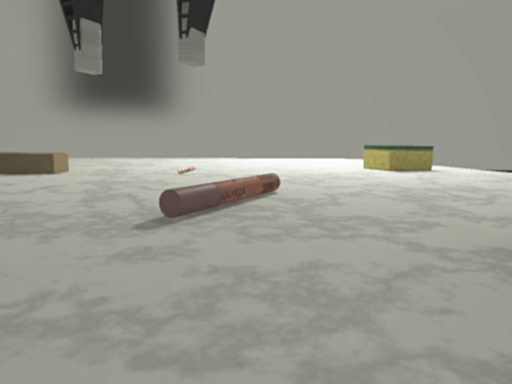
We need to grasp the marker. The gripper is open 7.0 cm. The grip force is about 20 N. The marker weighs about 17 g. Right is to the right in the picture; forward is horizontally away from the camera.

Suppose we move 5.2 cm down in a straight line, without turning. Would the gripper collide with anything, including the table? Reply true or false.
false
